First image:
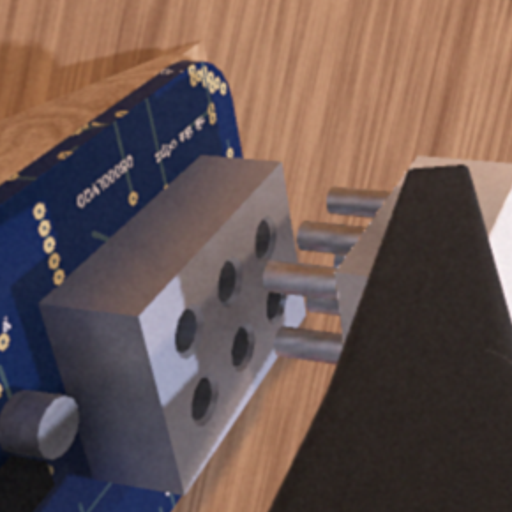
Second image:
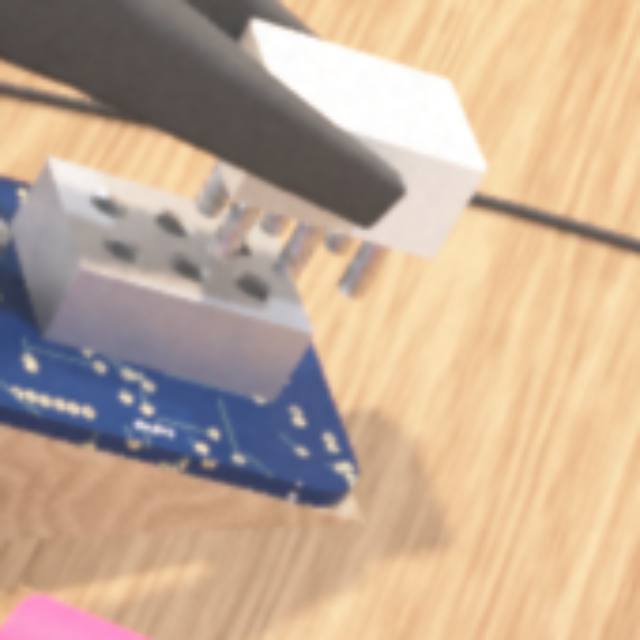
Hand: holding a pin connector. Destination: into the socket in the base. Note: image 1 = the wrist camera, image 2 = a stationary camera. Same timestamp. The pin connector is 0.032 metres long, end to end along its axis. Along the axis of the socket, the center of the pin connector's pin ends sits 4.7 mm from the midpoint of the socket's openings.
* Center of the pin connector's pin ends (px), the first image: (307, 267)
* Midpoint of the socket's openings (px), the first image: (237, 315)
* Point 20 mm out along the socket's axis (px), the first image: (362, 330)
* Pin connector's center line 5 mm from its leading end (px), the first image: (336, 270)
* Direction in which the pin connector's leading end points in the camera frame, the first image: [-0.96, -0.08, 0.25]
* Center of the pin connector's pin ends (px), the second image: (277, 250)
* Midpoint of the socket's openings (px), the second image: (180, 245)
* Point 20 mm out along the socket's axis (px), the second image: (236, 149)
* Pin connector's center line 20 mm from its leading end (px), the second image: (333, 154)
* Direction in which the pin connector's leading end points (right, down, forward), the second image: [-0.43, 0.79, 0.44]
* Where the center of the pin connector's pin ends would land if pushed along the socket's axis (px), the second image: (264, 272)
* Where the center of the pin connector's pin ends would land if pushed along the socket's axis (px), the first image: (281, 264)
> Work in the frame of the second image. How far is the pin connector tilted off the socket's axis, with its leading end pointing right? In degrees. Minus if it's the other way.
0
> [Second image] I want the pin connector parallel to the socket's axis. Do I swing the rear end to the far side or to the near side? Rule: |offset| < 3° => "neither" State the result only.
neither
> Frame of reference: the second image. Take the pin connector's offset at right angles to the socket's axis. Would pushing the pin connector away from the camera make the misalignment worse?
Yes
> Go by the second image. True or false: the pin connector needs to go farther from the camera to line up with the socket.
False
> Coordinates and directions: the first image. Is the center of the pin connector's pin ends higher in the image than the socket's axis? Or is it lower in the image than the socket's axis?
Higher
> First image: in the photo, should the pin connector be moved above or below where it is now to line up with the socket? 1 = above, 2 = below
2
